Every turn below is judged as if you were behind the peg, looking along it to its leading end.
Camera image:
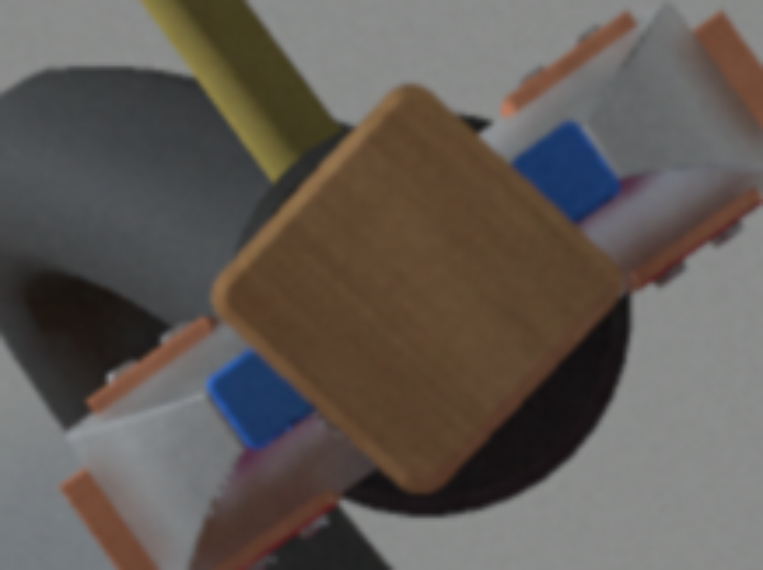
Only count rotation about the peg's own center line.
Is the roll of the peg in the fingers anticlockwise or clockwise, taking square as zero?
Clockwise
